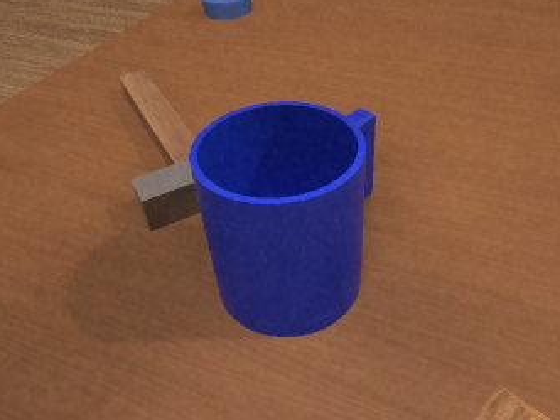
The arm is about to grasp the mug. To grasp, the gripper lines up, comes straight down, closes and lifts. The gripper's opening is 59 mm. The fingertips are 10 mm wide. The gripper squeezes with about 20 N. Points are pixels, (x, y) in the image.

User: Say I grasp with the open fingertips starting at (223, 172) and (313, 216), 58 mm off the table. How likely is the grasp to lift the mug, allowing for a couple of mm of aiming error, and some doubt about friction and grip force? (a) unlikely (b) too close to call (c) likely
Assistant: b
